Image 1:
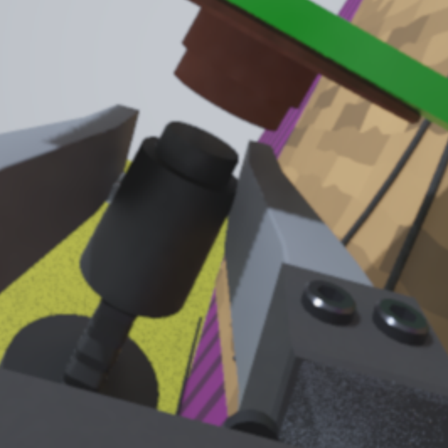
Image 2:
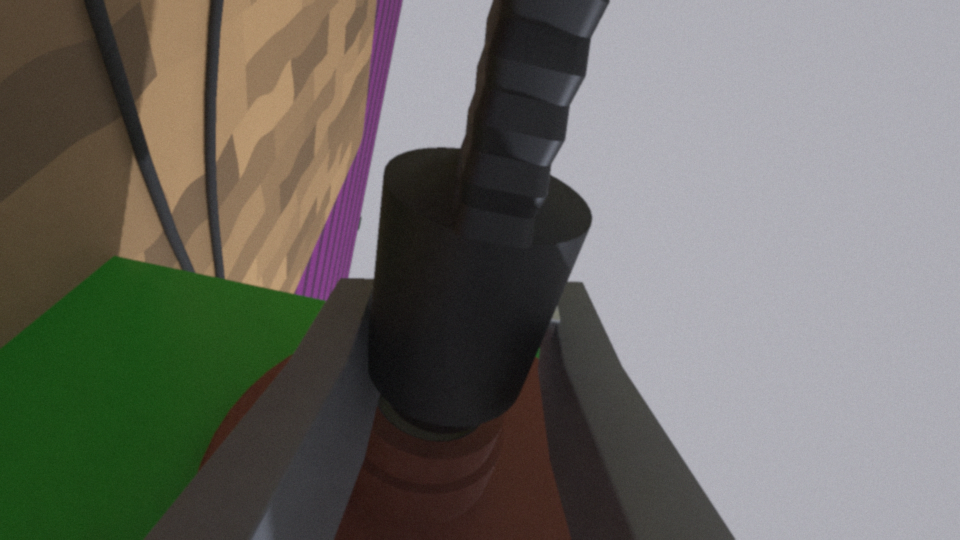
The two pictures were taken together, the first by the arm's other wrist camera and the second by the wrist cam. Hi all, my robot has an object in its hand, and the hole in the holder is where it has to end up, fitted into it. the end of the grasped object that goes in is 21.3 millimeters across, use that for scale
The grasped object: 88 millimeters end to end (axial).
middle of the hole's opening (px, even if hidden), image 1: (225, 100)
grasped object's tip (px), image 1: (204, 139)
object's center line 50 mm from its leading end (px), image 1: (120, 303)
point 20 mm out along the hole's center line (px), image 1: (190, 162)
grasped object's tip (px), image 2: (439, 389)
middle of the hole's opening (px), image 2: (432, 392)
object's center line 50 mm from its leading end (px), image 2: (504, 132)
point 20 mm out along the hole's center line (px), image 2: (454, 321)
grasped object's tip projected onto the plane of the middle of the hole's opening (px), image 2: (428, 425)
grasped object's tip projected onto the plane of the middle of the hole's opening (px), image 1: (224, 105)
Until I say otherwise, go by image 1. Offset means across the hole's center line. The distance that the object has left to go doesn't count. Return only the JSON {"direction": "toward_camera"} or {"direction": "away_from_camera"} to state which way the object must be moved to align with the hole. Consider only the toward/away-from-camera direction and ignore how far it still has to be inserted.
{"direction": "away_from_camera"}
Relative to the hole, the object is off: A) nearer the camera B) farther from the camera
A
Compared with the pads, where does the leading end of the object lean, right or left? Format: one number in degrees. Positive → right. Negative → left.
11.7
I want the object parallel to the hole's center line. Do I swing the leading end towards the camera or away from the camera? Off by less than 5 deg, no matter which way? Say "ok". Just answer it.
ok
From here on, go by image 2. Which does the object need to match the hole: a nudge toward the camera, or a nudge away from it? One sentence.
It needs a nudge away from the camera.
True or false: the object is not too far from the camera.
True
